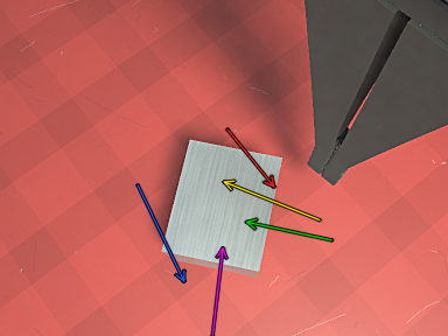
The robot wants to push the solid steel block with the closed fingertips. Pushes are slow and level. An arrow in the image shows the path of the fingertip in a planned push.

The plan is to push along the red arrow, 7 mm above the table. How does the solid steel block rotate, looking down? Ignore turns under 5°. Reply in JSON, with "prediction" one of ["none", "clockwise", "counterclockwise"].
{"prediction": "clockwise"}
